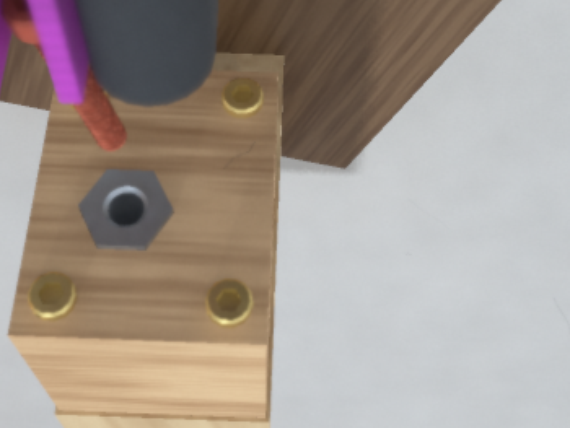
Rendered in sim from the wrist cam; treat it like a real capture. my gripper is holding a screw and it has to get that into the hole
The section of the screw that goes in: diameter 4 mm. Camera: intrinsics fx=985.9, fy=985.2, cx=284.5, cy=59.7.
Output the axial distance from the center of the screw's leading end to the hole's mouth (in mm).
22.6
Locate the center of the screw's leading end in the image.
(112, 137)
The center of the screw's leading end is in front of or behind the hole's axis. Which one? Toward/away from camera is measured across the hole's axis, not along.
in front
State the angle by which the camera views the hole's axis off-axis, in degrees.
26
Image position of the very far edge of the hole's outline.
(121, 191)
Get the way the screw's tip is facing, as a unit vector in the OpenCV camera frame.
[0.10, 0.48, 0.87]
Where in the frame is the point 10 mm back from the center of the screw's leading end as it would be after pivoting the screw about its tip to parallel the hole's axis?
(101, 97)
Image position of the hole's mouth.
(125, 207)
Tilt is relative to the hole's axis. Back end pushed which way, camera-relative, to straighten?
Away from the camera.
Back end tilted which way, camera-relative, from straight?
Toward the camera.
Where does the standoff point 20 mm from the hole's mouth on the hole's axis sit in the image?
(107, 142)
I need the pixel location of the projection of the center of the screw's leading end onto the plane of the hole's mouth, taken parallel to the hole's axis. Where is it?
(132, 211)
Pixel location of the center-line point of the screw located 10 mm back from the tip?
(91, 103)
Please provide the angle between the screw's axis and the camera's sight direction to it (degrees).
29
